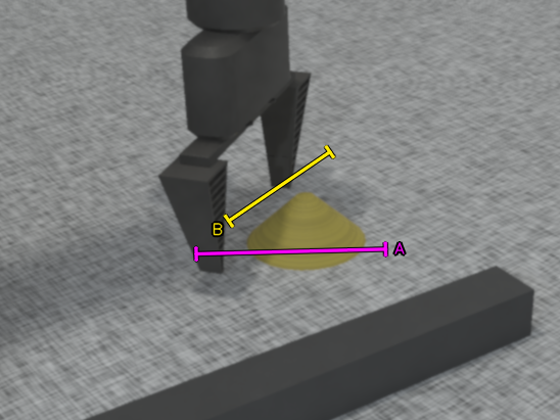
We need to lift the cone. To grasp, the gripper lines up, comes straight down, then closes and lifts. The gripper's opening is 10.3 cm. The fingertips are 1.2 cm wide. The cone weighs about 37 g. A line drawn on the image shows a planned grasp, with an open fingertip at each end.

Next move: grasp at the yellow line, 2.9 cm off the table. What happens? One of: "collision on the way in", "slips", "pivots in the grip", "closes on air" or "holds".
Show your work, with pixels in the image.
Open fingertips: (228, 220) and (329, 152)
Way in: clear.
Between the pads: nothing. They close 0.8 cm short of it.
Answer: closes on air
